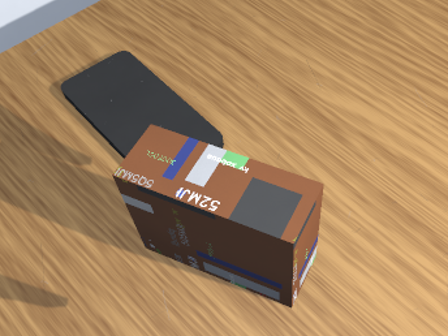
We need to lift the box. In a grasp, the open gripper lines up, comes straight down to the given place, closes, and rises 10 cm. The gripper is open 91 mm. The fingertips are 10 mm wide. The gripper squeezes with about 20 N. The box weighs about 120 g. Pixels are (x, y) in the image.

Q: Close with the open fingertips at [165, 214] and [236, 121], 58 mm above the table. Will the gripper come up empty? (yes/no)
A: yes
